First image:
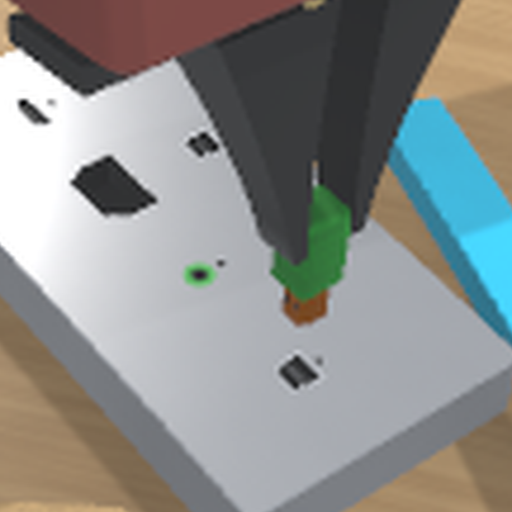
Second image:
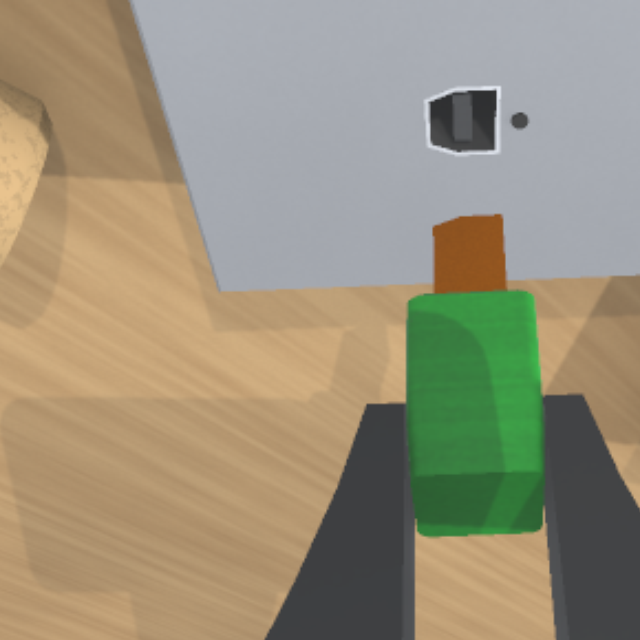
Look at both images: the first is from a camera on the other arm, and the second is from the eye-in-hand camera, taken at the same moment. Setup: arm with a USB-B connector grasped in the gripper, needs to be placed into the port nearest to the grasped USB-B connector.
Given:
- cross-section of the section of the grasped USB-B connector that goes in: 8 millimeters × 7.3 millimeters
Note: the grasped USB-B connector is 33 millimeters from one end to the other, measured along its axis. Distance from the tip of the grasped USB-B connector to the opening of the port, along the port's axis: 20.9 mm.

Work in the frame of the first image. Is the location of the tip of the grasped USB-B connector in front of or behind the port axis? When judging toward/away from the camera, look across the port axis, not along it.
behind

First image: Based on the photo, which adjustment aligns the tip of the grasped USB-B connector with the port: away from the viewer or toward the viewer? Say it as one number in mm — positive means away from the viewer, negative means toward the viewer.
-1

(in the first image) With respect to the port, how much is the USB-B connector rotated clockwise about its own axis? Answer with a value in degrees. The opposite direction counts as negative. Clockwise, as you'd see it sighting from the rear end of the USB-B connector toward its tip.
-0.9

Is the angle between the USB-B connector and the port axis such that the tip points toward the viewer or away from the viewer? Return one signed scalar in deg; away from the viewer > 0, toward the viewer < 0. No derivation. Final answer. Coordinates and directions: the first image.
0.5

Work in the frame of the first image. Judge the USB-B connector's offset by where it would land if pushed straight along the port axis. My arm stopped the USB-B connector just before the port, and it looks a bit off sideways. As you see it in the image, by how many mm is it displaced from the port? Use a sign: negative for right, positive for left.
+1 mm

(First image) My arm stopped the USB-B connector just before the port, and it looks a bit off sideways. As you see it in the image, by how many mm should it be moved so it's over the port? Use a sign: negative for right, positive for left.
-1 mm
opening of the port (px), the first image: (296, 373)
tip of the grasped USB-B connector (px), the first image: (301, 312)
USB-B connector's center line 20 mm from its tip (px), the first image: (310, 252)
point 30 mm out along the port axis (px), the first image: (308, 288)
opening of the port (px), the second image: (462, 122)
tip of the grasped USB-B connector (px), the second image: (468, 242)
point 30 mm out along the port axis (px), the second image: (471, 313)
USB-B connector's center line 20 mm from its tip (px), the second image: (474, 390)
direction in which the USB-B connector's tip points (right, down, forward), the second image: [-0.02, -0.86, 0.51]
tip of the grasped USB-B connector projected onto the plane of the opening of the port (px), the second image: (462, 114)
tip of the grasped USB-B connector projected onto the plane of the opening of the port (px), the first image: (294, 370)

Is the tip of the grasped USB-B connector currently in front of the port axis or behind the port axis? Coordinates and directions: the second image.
in front

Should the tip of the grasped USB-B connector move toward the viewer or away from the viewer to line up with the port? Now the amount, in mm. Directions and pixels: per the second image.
1 mm away
